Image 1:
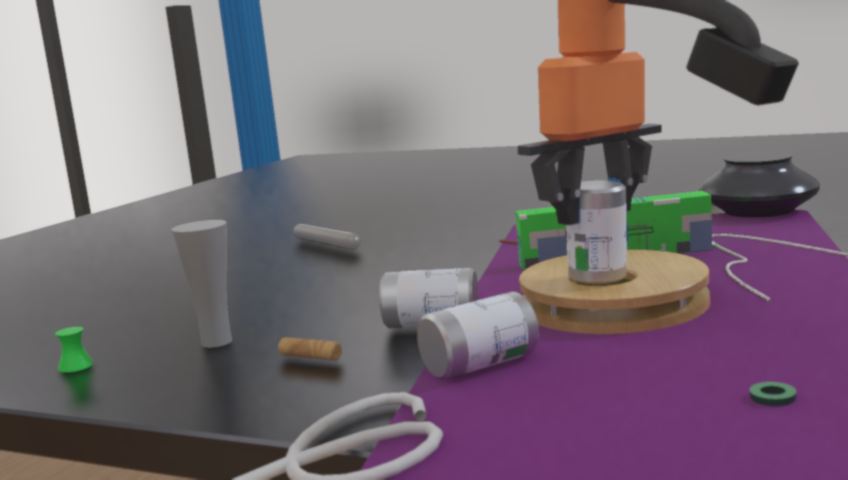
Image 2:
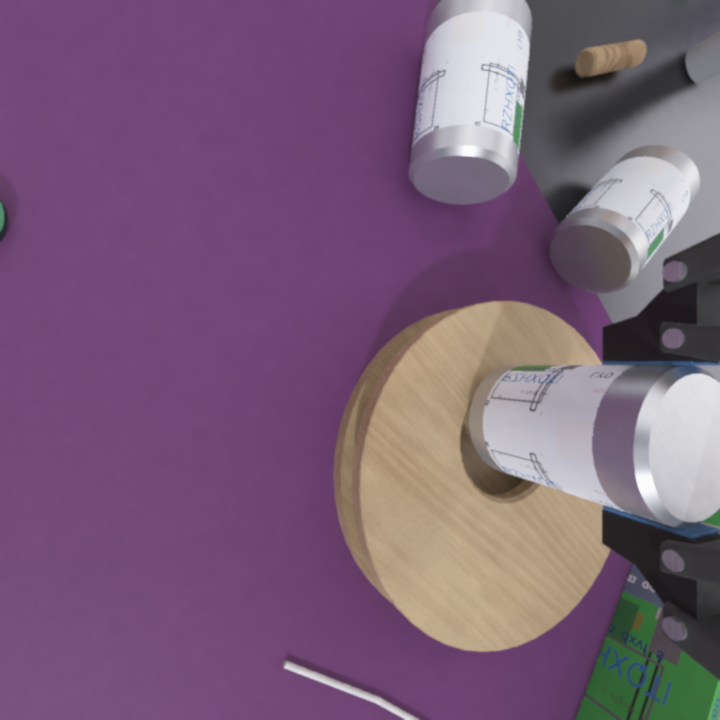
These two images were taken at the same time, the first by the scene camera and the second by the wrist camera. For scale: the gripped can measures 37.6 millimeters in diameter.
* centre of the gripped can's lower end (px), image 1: (597, 277)
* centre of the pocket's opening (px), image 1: (603, 276)
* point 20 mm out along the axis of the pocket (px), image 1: (601, 247)
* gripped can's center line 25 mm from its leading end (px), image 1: (596, 240)
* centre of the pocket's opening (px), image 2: (510, 439)
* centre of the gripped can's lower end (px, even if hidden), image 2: (509, 417)
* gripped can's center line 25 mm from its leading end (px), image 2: (567, 426)
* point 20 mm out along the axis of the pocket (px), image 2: (556, 447)
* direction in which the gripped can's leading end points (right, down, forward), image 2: [-0.39, 0.01, 0.92]
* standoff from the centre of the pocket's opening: 1.7 mm
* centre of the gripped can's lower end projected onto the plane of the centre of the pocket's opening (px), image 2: (505, 417)
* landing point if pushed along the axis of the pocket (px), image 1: (597, 279)
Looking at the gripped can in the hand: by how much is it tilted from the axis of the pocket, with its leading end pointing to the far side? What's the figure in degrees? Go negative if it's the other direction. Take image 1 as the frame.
0
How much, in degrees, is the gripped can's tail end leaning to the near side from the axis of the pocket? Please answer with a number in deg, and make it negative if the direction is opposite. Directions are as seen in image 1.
0
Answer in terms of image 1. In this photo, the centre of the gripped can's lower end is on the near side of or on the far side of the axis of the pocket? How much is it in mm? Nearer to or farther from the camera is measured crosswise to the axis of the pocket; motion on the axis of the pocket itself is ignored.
near side, 7.5 mm
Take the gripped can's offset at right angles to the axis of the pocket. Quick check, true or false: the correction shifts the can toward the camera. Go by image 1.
False
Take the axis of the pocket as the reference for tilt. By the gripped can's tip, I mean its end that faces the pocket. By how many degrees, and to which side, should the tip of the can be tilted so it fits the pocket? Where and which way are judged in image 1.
2° to the right
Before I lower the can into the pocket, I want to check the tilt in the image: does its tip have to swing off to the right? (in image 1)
Yes
